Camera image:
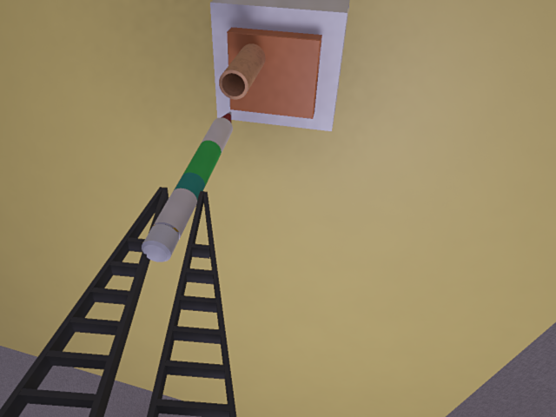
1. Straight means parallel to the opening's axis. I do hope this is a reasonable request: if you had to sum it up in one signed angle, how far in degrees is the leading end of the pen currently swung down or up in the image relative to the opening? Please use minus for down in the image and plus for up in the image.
+2°

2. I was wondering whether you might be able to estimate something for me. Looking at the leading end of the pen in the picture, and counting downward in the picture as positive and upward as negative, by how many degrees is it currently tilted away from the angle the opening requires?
-2°

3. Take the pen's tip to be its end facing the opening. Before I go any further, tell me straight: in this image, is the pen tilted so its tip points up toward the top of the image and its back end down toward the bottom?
Yes

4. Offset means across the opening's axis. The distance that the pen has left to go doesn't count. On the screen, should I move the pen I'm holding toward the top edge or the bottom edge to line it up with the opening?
top
